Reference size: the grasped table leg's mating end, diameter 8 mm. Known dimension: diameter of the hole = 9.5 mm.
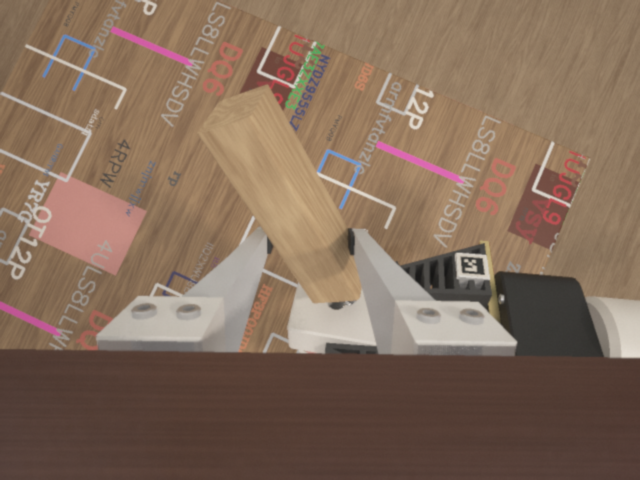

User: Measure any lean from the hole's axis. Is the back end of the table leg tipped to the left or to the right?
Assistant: left

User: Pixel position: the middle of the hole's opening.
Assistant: [336, 301]

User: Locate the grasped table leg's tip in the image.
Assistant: [350, 299]

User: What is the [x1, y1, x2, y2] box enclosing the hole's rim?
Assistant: [327, 294, 344, 309]

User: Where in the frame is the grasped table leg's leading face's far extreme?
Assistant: [351, 293]

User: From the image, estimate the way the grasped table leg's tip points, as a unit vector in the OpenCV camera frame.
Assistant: [0.40, 0.66, 0.64]

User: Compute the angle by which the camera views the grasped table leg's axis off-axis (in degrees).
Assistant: 41°

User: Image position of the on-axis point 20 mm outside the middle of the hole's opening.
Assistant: [338, 279]

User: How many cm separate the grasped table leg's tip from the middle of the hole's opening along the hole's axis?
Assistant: 0.4 cm

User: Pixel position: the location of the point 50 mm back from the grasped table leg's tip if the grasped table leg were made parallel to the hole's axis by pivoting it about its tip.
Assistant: [361, 236]

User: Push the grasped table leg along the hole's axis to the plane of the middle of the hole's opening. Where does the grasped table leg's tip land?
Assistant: [350, 303]

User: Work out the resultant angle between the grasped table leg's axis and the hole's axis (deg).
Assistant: 26°
